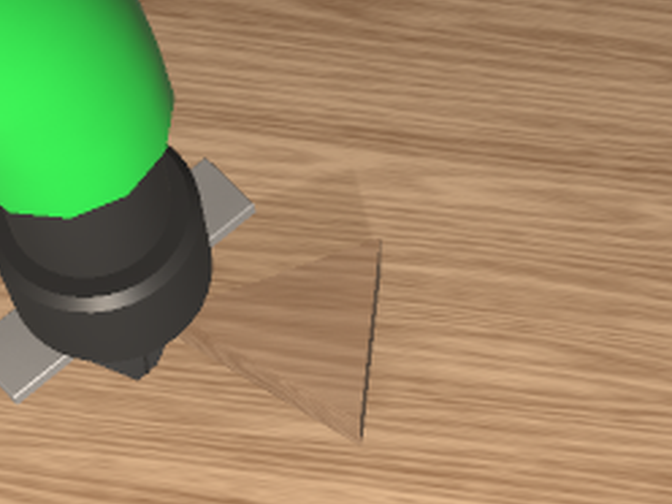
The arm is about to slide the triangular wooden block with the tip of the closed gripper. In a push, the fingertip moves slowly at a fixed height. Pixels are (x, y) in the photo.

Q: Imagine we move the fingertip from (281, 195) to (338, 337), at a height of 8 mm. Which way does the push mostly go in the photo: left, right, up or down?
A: down

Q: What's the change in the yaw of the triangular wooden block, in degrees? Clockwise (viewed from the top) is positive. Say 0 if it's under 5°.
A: 21
